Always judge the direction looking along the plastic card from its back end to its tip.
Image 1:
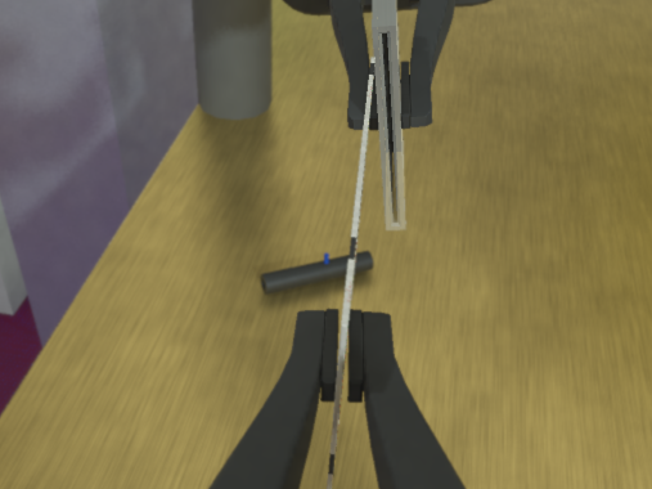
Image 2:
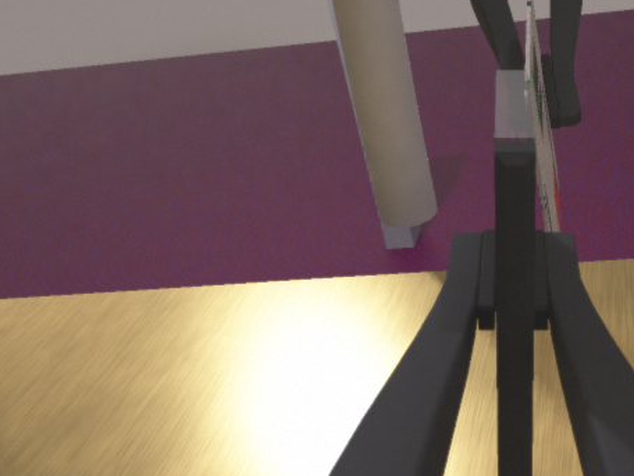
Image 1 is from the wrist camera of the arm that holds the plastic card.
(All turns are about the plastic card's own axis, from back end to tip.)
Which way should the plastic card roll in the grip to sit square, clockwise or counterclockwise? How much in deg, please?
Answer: counterclockwise, 3 deg

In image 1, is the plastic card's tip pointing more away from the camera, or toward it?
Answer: away

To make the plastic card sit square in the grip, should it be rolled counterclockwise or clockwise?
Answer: counterclockwise
